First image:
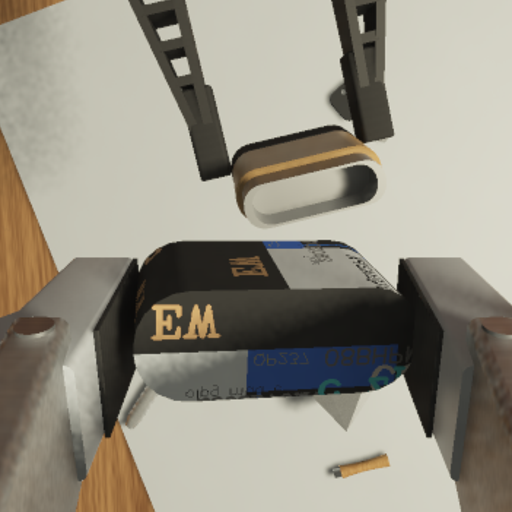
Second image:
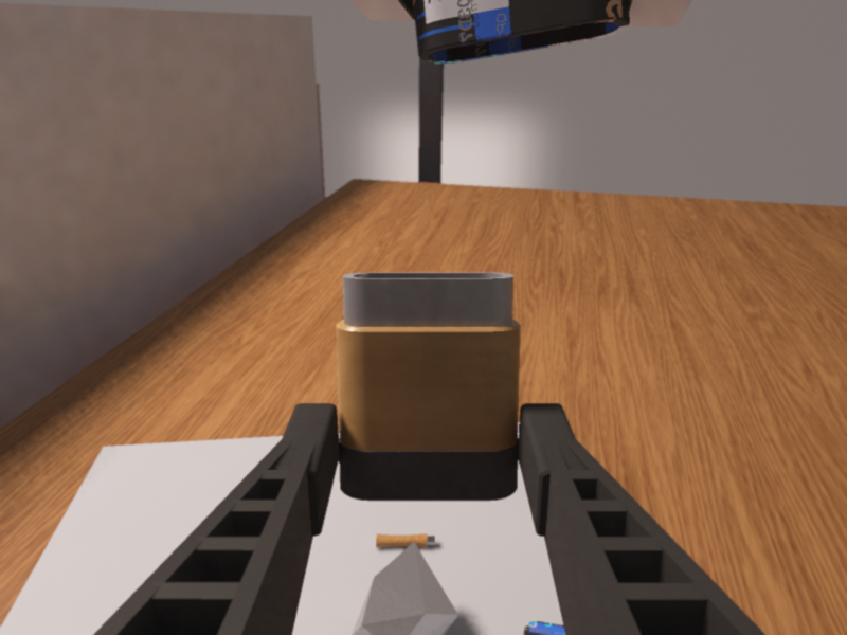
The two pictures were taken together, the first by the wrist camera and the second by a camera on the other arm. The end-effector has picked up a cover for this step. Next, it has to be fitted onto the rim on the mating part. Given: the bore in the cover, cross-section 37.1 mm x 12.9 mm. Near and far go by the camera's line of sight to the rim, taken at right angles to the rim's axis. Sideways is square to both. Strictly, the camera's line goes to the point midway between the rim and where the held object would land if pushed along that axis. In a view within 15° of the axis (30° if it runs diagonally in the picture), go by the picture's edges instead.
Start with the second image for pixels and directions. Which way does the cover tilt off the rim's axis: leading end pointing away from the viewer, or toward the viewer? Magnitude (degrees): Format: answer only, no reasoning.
1 degree away
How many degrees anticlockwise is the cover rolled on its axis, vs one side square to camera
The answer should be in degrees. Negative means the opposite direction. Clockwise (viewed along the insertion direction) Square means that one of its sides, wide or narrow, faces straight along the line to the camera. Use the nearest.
-6
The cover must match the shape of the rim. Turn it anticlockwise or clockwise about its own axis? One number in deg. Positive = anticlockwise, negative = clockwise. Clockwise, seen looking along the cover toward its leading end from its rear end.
16
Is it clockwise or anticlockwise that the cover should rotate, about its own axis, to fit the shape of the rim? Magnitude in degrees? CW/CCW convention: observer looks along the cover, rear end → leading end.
16 degrees anticlockwise
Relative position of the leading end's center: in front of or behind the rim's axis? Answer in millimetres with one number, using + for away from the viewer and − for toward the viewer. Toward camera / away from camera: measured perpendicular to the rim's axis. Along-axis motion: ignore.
1.6
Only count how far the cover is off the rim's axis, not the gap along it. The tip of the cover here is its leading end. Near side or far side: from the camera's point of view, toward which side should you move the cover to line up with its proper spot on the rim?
Near side
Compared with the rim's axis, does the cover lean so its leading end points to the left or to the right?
right
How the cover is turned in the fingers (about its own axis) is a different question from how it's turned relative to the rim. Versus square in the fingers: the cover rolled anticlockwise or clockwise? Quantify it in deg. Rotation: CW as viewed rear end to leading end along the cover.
3 degrees clockwise
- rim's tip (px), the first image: [315, 194]
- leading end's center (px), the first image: [255, 285]
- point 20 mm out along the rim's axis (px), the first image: [330, 218]
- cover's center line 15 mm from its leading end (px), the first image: [271, 320]
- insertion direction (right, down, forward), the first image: [-0.08, -0.33, 0.94]
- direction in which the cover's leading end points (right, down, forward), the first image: [-0.18, -0.30, 0.94]
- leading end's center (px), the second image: [520, 43]
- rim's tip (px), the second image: [428, 275]
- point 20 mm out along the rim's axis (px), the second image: [428, 177]
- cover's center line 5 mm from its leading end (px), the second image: [518, 16]
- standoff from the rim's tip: 45.6 mm
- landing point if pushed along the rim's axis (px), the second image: [515, 275]
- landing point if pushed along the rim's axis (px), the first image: [243, 213]
